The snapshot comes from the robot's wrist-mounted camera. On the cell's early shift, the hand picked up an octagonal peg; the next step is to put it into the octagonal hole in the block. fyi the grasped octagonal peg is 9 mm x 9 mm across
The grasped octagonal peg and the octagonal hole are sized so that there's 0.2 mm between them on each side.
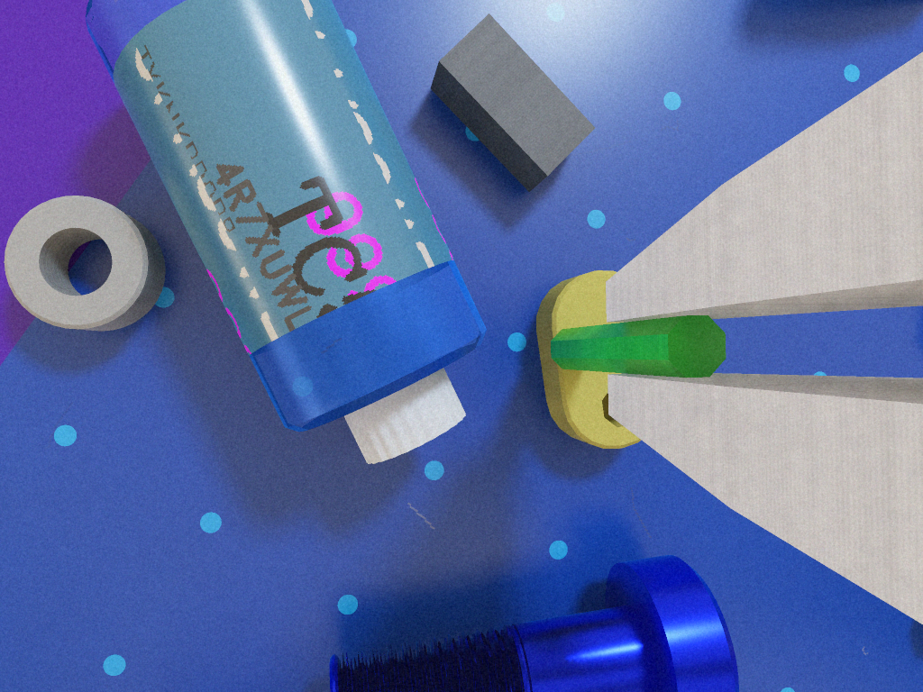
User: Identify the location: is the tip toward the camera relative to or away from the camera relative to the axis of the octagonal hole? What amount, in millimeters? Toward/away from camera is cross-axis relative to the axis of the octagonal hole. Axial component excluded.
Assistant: 13.8 mm toward
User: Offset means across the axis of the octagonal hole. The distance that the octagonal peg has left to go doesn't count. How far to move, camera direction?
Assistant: 13.8 mm away from the camera.
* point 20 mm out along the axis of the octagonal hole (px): (661, 413)
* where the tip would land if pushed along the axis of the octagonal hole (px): (569, 348)
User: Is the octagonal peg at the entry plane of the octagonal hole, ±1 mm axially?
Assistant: yes
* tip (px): (570, 348)
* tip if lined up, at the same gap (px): (622, 405)
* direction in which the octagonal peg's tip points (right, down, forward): [-0.17, 0.01, 0.99]
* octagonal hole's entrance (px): (622, 405)
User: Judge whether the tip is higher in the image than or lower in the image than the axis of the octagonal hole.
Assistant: higher
